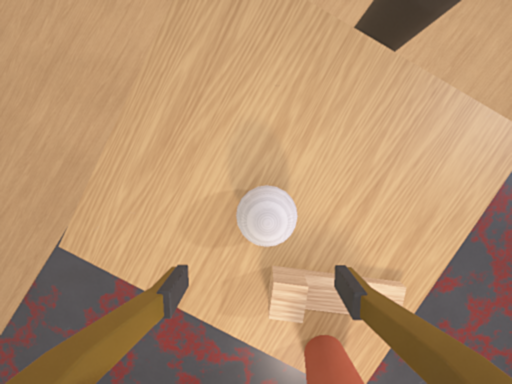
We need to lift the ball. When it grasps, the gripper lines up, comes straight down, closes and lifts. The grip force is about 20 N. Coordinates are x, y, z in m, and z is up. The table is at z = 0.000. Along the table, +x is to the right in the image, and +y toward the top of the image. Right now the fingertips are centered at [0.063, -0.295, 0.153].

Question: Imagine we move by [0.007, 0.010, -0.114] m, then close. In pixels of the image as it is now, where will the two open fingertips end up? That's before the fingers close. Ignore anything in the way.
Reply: [225, 216] and [311, 216]

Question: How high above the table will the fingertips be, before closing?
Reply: 0.039 m

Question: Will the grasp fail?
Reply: No

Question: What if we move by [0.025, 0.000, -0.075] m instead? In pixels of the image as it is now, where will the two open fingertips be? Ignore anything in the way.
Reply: [239, 237] and [339, 237]

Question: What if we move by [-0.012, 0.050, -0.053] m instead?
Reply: [189, 182] and [302, 182]

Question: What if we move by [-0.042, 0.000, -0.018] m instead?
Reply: [132, 263] and [262, 263]

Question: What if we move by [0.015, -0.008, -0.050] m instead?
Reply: [225, 257] and [335, 257]

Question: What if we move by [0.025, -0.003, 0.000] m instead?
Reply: [230, 281] and [376, 281]

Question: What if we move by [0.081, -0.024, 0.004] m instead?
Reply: [326, 317] and [475, 318]

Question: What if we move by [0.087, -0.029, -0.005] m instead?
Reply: [331, 316] and [471, 317]

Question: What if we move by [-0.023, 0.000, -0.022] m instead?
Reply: [163, 260] and [291, 261]
